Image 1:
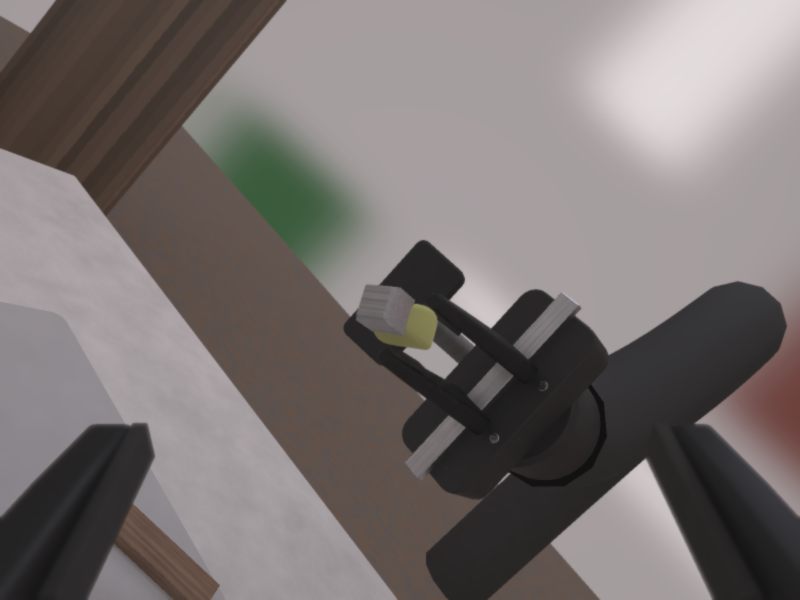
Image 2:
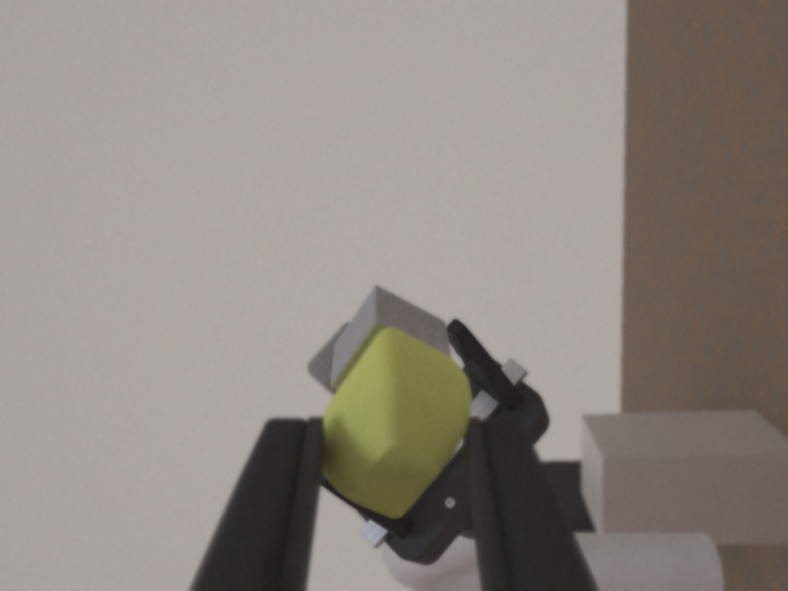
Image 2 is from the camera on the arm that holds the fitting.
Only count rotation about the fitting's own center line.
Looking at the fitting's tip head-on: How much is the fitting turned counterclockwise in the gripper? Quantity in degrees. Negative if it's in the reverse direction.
32
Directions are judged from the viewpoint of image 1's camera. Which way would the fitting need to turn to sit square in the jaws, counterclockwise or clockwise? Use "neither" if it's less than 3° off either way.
Clockwise
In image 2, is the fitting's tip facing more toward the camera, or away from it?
Away
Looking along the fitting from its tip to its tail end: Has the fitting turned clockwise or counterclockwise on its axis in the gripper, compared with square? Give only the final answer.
Counterclockwise
